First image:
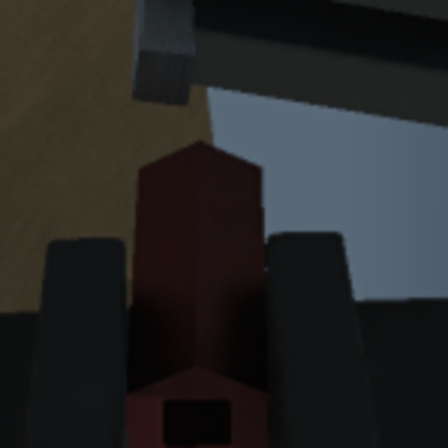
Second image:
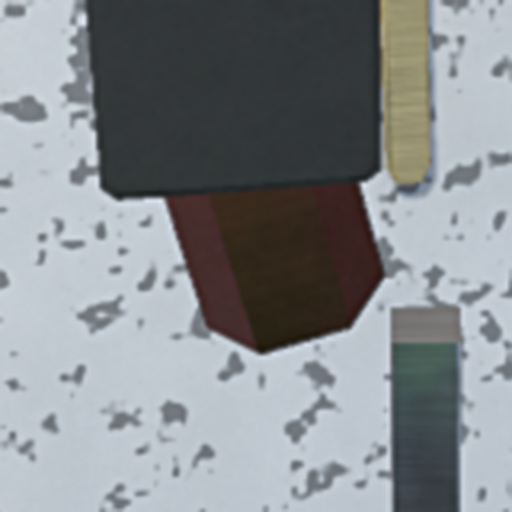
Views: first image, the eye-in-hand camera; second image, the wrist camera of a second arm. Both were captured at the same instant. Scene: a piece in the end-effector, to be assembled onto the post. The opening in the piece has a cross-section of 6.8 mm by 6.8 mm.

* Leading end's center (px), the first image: [201, 193]
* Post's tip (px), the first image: [163, 78]
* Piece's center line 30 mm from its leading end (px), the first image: [197, 398]
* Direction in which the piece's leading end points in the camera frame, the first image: [-0.03, -0.56, 0.83]
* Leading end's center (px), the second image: [297, 305]
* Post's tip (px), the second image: [425, 324]
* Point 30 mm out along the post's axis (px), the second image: [425, 8]
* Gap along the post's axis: 5.3 mm
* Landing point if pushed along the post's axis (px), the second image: [299, 359]
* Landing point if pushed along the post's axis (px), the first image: [200, 170]
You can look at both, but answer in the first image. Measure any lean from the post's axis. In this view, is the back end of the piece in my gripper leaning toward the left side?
Yes
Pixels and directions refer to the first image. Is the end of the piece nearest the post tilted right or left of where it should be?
right
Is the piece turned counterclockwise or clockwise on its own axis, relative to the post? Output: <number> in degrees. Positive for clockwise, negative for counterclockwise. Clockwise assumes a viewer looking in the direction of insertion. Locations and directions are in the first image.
-9.2
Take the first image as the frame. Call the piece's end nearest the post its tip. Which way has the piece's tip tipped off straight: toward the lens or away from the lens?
Toward the lens, by 13.0°.
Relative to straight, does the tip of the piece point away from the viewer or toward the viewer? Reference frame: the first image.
toward
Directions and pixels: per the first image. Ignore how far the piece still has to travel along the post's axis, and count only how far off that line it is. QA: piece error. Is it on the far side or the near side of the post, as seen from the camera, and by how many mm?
Far side, 11.7 mm
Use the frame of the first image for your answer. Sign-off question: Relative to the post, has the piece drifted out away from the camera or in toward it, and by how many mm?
Out away from the camera, 11.7 mm
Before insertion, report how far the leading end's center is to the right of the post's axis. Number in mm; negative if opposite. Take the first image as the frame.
+3.9
